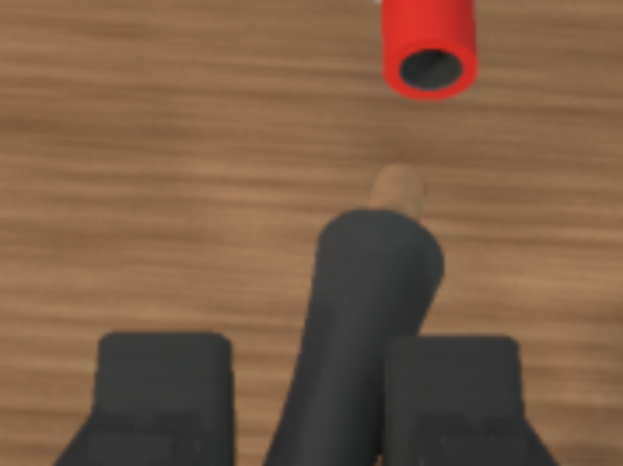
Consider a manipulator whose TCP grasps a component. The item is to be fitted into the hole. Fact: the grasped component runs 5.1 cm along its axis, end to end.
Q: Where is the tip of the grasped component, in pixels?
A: (402, 183)

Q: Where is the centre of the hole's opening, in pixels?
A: (430, 70)

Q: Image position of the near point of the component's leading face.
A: (402, 162)

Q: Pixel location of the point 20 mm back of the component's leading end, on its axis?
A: (360, 328)

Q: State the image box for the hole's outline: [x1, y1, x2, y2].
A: [400, 50, 461, 89]

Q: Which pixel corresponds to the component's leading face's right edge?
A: (428, 185)

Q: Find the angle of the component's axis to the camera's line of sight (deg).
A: 39.6

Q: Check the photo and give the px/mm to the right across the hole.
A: 10.8

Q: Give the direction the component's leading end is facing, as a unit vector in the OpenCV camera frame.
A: [0.20, -0.62, 0.76]

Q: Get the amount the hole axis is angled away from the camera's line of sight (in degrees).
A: 49.8

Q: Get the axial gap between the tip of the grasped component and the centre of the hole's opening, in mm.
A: 7.9

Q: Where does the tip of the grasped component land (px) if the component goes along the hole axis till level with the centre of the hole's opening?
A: (399, 117)

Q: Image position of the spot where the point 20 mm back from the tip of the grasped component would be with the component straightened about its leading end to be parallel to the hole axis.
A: (409, 369)

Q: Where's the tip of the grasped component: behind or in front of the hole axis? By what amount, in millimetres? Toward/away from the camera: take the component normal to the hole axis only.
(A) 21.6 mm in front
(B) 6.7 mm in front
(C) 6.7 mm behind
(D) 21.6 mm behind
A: C

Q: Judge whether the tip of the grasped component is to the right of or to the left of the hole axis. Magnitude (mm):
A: 3.1 mm left

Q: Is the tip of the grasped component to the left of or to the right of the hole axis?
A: left

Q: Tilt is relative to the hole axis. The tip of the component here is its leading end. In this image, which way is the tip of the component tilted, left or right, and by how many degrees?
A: Right, 11.3 degrees

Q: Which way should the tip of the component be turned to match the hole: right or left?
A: Left

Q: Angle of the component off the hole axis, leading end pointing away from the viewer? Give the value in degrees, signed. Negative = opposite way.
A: 15.5

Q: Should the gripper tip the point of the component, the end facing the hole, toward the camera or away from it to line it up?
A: Toward the camera
